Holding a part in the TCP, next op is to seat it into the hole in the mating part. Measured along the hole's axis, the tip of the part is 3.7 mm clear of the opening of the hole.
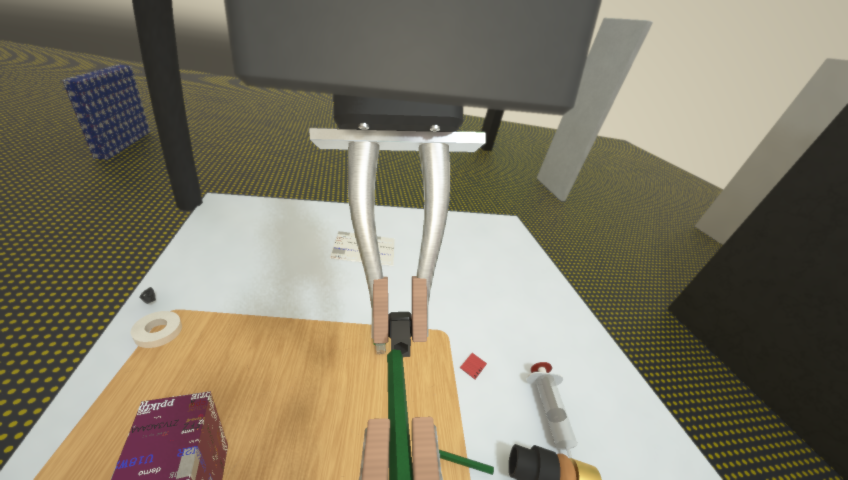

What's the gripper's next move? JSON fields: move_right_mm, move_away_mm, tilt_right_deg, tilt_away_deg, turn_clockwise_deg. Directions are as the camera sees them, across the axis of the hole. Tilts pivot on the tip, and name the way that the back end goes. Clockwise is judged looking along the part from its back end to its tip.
{"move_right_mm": 3.0, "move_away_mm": -1.0, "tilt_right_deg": -2, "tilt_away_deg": 2, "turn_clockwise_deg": 19}
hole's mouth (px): (400, 348)
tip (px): (394, 355)
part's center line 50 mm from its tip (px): (399, 446)
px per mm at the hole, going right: 2.0
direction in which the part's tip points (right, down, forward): [-0.12, -0.30, 0.95]
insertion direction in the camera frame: [-0.09, -0.33, 0.94]
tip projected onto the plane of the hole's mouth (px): (394, 350)
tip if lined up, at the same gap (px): (401, 353)
